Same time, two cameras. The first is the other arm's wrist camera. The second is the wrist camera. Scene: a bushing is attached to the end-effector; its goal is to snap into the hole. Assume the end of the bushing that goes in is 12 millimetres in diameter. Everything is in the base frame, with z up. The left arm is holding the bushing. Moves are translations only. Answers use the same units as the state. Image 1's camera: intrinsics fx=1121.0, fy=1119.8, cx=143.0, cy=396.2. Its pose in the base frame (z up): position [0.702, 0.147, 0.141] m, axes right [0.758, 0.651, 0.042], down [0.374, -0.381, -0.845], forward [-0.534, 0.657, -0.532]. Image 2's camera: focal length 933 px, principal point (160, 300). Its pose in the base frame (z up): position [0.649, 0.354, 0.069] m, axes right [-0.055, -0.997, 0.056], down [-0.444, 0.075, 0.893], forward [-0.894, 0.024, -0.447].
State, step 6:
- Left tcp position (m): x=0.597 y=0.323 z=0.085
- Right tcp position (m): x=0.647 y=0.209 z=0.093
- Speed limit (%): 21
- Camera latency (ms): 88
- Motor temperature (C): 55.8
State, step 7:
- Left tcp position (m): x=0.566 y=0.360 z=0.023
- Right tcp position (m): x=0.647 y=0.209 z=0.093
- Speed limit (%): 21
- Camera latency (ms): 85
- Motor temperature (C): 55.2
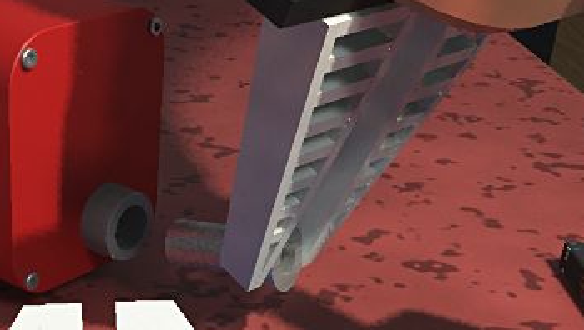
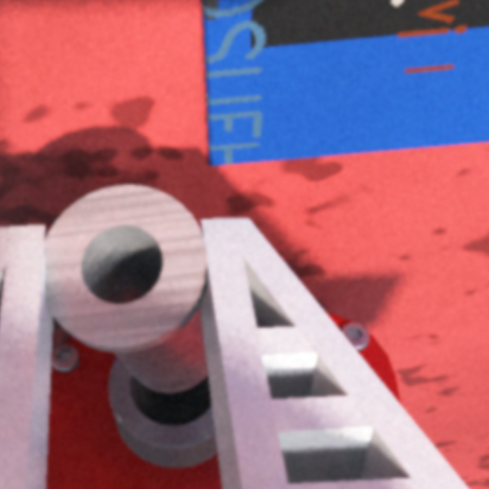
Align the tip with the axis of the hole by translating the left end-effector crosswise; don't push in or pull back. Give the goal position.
x=0.566 y=0.360 z=0.022
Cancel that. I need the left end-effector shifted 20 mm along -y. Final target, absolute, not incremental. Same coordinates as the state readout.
x=0.566 y=0.340 z=0.023
